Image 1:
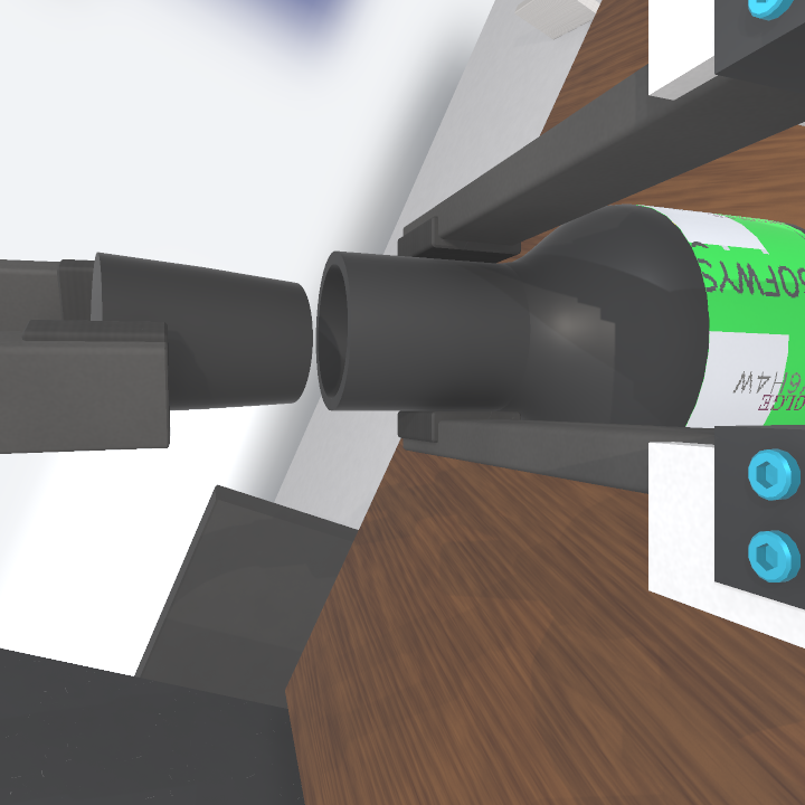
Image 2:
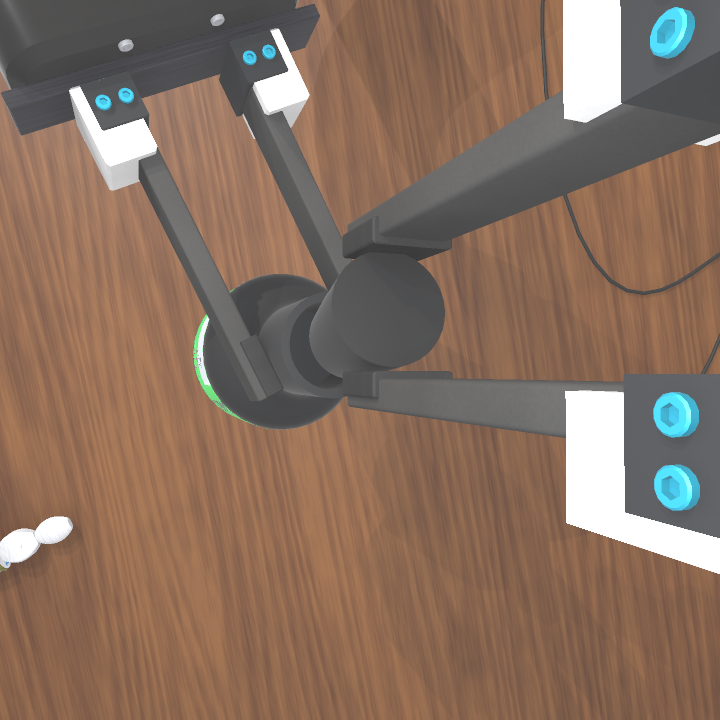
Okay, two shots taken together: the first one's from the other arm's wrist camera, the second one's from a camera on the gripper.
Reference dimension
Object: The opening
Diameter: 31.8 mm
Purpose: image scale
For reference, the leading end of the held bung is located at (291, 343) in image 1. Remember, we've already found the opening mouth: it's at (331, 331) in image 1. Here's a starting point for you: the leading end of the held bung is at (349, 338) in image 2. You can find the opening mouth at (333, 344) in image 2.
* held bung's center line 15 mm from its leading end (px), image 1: (226, 340)
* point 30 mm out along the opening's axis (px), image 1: (199, 326)
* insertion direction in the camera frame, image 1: [0.95, 0.01, 0.32]
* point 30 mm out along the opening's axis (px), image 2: (364, 340)
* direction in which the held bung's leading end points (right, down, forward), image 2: [-0.28, 0.17, 0.95]
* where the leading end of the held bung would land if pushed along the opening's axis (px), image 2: (340, 339)
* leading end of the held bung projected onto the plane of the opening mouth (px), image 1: (332, 344)
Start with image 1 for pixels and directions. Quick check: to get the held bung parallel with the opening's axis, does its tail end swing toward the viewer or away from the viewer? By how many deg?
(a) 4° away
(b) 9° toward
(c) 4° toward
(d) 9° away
d
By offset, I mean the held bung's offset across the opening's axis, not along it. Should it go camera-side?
No.
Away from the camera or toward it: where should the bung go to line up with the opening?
Away from it
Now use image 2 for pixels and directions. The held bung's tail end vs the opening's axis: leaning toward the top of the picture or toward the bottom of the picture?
up
